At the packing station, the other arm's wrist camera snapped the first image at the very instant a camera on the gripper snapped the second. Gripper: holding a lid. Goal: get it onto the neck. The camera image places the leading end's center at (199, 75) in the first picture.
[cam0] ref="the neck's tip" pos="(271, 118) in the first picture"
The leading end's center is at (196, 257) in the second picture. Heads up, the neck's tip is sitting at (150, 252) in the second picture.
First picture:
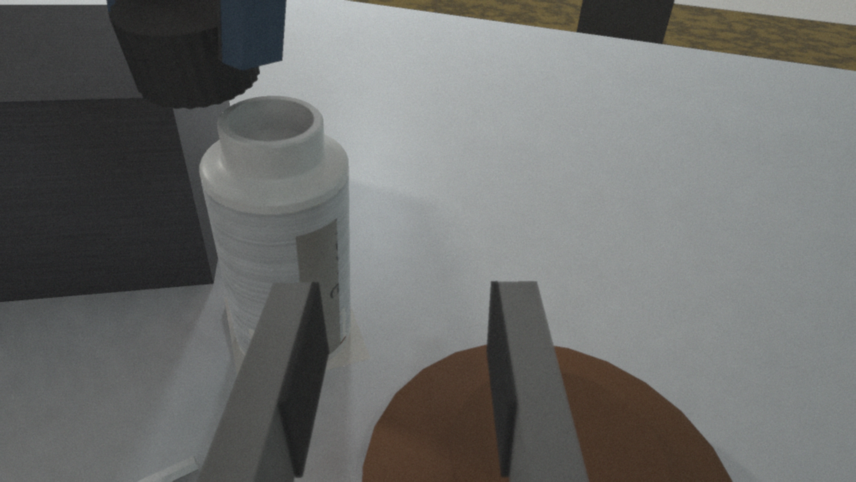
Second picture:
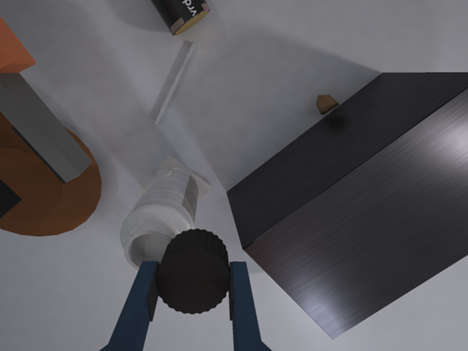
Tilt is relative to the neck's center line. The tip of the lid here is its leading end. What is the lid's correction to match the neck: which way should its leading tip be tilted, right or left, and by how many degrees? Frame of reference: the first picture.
Left, 4.6 degrees

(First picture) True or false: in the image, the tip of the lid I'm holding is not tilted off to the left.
True

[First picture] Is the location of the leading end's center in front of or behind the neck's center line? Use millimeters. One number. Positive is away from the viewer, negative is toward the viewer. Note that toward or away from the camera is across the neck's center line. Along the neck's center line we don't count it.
+20

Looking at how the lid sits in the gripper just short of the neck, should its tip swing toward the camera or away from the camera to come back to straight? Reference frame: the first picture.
Its tip should swing 4.9° toward the camera.

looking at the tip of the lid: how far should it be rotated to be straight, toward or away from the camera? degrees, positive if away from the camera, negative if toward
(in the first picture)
-4.9°
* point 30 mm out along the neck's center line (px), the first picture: (260, 21)
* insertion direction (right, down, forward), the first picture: [-0.08, 0.75, 0.65]
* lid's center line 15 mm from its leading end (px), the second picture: (194, 273)
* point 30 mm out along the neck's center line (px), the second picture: (136, 290)
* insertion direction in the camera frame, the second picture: [-0.07, -0.31, 0.95]
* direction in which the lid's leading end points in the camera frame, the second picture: [-0.06, -0.20, 0.98]
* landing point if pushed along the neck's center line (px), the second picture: (197, 251)
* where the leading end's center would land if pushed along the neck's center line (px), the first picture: (203, 93)
